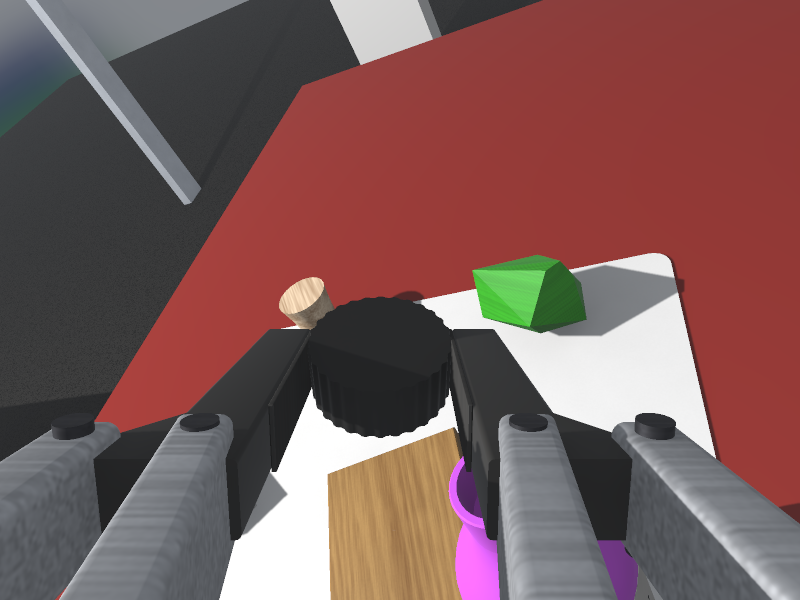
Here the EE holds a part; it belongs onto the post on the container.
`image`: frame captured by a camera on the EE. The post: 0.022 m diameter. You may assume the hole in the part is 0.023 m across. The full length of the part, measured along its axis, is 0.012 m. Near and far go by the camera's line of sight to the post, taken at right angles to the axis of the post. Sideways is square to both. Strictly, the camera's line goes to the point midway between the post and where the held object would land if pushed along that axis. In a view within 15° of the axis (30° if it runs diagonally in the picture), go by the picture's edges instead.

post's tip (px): (494, 480)
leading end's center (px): (381, 384)
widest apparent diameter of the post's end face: 95 px
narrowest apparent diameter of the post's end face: 82 px
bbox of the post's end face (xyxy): [449, 439, 541, 525]
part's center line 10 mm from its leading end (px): (380, 347)
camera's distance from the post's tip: 14.6 cm
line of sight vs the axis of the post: 35 degrees
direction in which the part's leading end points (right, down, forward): [0.00, 0.80, 0.61]
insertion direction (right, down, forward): [0.39, 0.69, 0.61]
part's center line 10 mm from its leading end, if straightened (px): (359, 353)
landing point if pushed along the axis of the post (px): (438, 467)
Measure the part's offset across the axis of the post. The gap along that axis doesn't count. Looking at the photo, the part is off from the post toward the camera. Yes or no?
No
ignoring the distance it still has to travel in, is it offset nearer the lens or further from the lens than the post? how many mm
further from the lens, 11.5 mm
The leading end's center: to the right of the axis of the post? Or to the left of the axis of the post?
left
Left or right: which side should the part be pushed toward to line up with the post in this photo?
right
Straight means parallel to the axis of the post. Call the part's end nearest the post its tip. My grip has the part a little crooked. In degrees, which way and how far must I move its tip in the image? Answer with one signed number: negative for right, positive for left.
-23°
